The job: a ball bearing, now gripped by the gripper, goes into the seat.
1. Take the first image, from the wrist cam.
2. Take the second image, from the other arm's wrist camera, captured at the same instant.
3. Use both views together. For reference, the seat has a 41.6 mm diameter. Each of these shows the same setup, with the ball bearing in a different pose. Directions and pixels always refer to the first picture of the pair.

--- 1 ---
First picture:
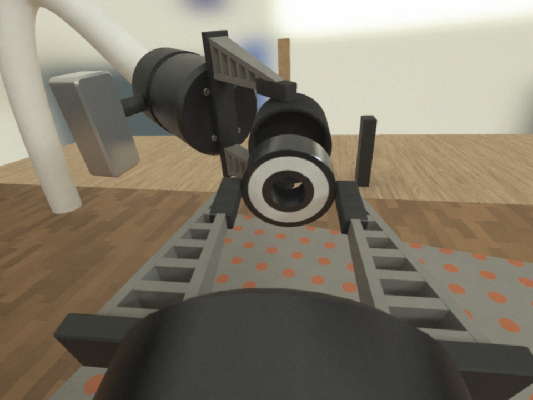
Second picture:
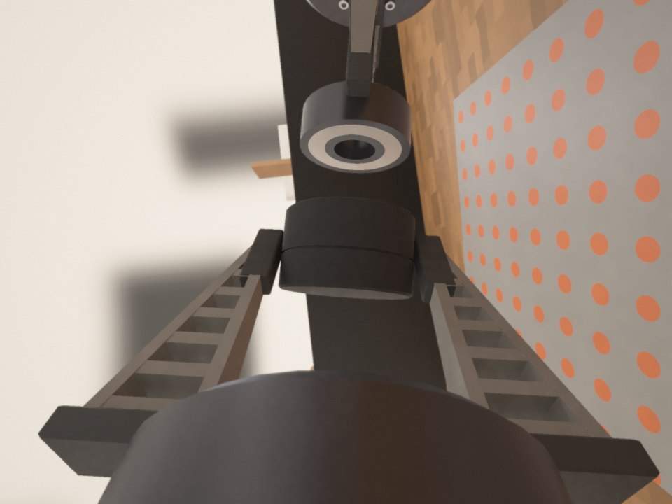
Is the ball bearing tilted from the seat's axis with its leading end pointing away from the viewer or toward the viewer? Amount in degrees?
0 degrees
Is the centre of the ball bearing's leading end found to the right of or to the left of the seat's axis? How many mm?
0.0 mm
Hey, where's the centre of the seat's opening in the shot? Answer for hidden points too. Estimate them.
(289, 149)
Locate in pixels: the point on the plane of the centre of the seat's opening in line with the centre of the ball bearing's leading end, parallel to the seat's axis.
(289, 149)
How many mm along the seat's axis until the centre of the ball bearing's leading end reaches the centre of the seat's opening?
26.7 mm

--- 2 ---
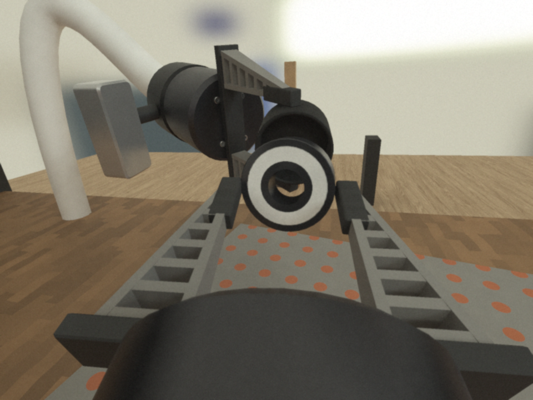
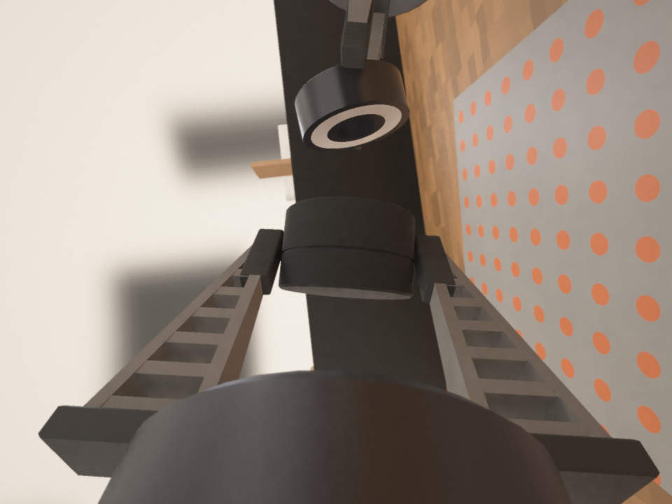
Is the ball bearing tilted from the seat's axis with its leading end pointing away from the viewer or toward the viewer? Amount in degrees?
away, 17 degrees
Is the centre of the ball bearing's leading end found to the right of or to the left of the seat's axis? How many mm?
left, 0.2 mm
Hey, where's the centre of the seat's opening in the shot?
(293, 151)
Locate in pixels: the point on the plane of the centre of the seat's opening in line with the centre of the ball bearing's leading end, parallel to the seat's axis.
(293, 151)
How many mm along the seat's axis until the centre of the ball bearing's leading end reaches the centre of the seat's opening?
35.2 mm
